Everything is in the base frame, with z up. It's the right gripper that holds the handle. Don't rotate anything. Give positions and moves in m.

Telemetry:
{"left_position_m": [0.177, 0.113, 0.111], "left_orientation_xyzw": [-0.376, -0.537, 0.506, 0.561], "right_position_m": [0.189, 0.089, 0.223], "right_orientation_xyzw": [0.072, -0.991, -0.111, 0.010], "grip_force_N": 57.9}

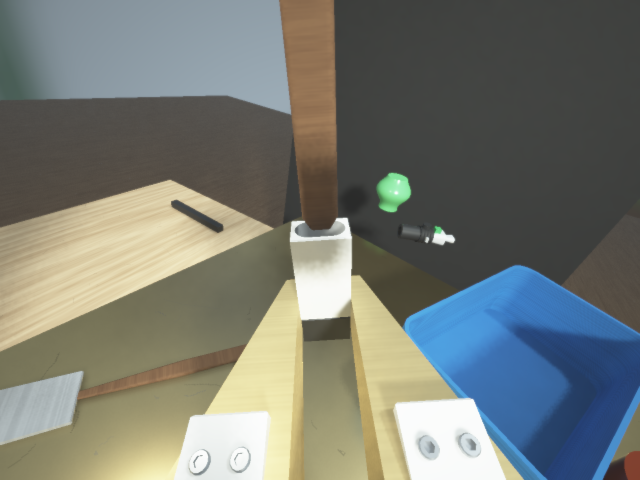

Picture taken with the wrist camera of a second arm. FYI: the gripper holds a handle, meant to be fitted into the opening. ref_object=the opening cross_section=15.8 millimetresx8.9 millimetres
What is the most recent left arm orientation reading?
[-0.376, -0.537, 0.506, 0.561]

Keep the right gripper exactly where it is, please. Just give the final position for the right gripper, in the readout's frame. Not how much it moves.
[0.189, 0.089, 0.223]
